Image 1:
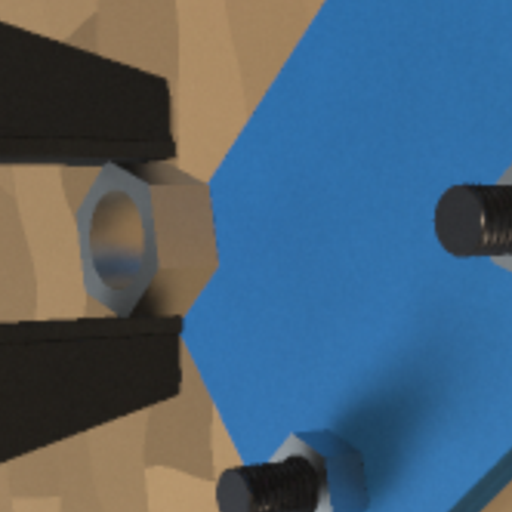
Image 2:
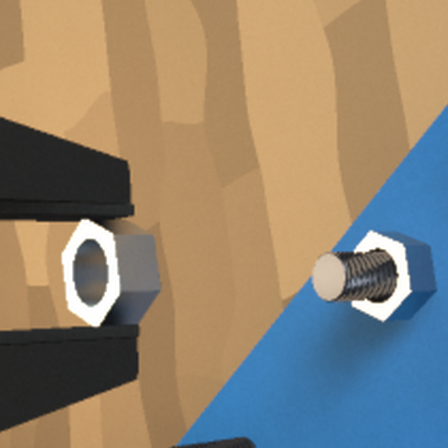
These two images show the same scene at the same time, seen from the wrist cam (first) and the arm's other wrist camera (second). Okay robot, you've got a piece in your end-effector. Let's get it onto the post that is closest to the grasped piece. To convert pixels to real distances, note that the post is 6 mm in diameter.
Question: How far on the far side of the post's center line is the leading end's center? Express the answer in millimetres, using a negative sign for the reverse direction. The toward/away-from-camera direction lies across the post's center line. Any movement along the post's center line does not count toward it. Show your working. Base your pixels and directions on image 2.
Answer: Image 2: leading end at (132, 271), post at (328, 277)
Image 1: leading end at (178, 238), post at (457, 220)
Let g be the gap along the axis, d the offset away from image 2's camera, and s the offset downward in image 2
s ≈ -1.0 mm
In image 2 it looks 19.7 mm out along the axis: 0.71 g + 0.7 d = 19.7
In image 1 it looks 19.4 mm out along the axis: 0.71 g - 0.7 d + 0.01 s = 19.4
Solving: g = 27.5 mm, d = 0.2 mm
Answer: 0.2
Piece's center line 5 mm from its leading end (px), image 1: (117, 239)
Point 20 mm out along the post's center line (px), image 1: (260, 222)
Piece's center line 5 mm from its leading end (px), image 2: (90, 272)
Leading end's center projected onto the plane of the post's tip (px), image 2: (327, 268)
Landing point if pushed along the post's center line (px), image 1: (459, 233)

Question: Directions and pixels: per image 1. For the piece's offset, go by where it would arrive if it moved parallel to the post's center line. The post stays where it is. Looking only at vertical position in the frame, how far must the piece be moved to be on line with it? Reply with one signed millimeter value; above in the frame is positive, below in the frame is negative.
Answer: +1.0 mm
